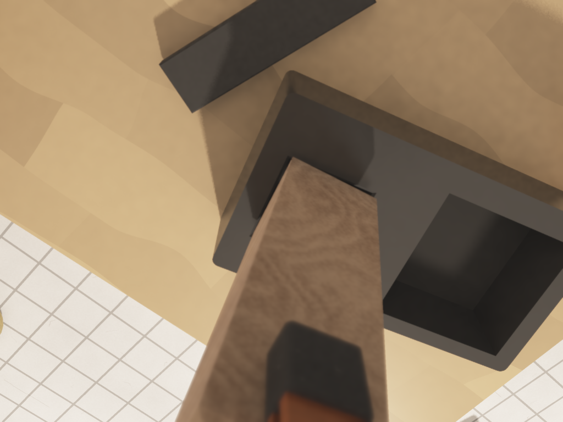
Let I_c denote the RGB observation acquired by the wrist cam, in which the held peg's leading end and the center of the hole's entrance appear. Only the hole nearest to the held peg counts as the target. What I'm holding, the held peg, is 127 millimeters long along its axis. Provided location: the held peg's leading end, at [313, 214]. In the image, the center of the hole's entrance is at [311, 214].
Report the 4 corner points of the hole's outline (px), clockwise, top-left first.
[289, 159], [372, 194], [332, 266], [252, 235]
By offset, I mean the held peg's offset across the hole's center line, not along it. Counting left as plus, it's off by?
-1 mm
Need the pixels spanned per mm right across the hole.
2.8
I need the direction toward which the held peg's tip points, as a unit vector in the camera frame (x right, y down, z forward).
[0.13, -0.38, 0.92]
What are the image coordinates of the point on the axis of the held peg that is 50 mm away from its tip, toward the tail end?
[299, 283]
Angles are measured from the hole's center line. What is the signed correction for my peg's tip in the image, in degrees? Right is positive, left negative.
-6.9°
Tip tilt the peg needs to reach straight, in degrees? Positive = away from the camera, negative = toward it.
-4.5°
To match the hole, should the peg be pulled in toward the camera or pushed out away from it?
Pushed out
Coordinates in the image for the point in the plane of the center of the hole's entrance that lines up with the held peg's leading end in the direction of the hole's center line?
[313, 210]
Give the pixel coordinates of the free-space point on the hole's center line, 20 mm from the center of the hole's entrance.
[314, 241]
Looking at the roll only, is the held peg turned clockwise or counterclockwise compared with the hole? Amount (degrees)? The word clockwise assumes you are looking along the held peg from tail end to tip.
clockwise, 1.5°
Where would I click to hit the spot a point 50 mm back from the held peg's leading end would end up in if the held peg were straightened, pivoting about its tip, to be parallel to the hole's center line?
[322, 294]
